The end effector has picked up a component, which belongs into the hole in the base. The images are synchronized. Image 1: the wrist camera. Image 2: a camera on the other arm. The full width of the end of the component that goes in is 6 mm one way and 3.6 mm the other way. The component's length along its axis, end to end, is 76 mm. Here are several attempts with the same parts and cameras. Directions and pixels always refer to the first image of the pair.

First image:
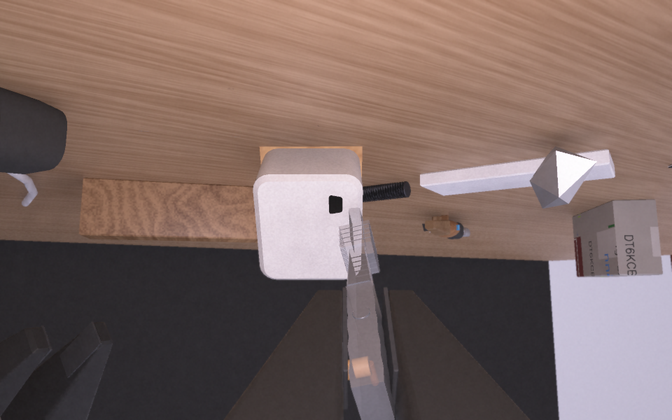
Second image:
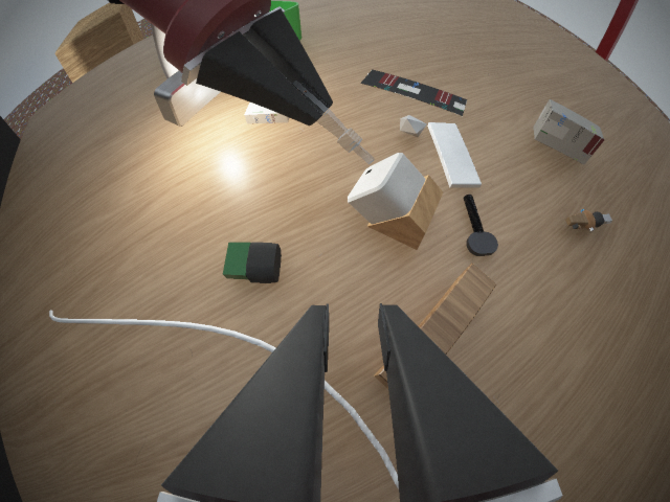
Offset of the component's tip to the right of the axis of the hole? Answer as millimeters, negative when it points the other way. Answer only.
+6.4

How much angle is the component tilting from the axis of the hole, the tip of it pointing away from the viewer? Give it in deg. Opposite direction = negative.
+1

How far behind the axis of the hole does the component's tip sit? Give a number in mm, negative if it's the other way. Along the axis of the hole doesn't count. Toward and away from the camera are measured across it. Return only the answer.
+2.3

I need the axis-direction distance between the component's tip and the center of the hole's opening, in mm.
3.0 mm

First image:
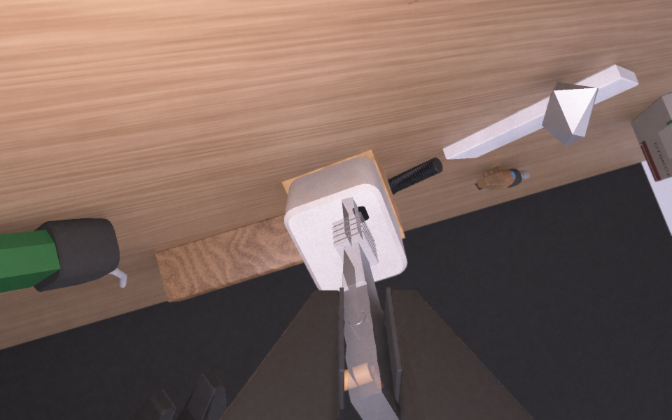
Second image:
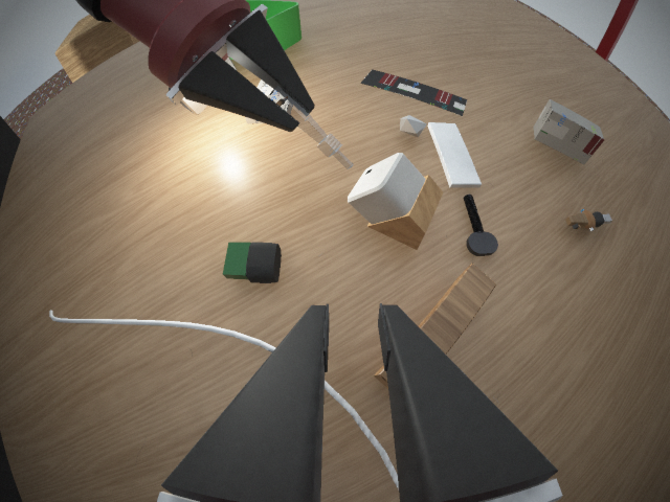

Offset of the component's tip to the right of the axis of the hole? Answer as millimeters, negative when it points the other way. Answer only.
-3.2

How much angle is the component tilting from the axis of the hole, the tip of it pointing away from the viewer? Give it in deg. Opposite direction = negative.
-1

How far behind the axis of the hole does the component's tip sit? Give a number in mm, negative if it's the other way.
-9.5

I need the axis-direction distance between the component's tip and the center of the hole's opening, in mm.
9.7 mm

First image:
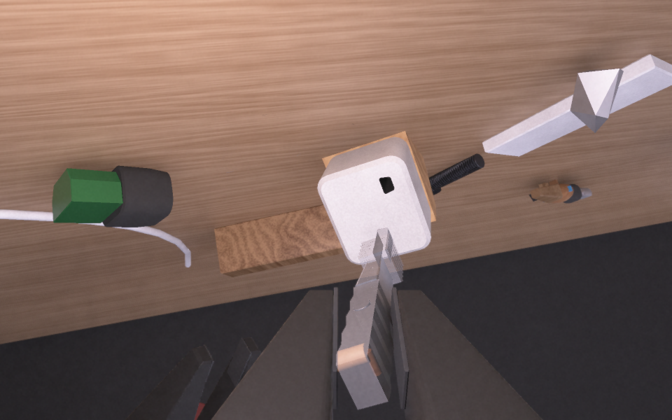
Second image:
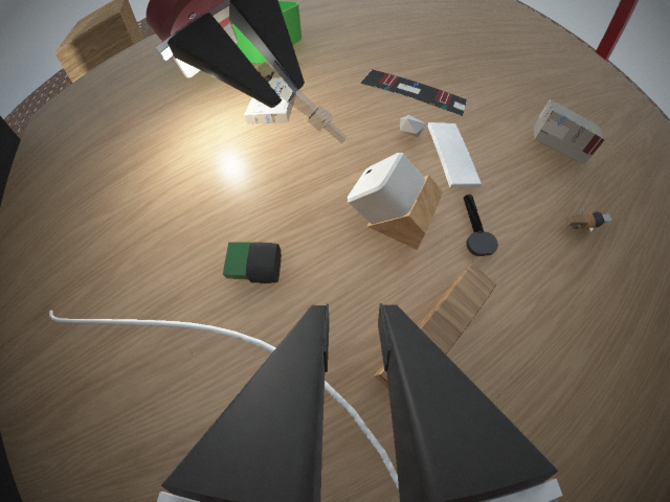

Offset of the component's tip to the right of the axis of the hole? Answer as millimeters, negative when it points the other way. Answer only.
+2.5

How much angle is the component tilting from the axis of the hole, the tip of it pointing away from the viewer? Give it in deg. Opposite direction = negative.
+8

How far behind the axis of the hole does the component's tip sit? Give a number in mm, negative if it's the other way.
+6.1

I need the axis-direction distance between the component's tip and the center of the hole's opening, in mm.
27.7 mm
